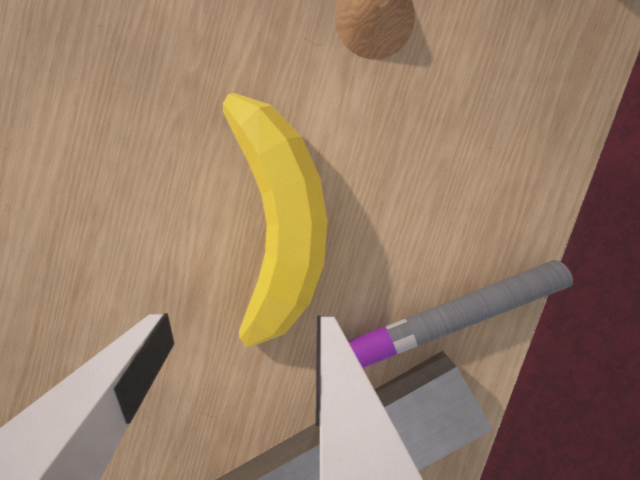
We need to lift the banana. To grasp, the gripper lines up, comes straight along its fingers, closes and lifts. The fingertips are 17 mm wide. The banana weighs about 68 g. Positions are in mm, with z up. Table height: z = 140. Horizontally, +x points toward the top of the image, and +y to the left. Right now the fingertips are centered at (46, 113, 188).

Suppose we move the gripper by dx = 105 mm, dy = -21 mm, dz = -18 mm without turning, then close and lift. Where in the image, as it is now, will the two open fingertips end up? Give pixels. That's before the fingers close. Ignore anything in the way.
(225, 88) and (362, 91)

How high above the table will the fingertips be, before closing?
30 mm

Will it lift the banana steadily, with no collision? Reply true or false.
false

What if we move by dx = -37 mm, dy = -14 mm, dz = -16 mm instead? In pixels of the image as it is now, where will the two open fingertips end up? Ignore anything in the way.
(218, 389) and (345, 390)

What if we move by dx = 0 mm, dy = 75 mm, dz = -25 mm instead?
(44, 310) and (168, 312)

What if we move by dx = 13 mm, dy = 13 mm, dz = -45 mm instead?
(182, 276) and (293, 278)

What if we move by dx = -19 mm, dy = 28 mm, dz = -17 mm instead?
(130, 352) and (258, 354)

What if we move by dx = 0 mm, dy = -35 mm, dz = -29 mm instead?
(264, 307) and (384, 309)

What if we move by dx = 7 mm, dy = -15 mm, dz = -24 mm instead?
(222, 297) and (346, 299)

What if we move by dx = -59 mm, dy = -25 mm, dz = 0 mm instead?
(234, 456) and (373, 457)
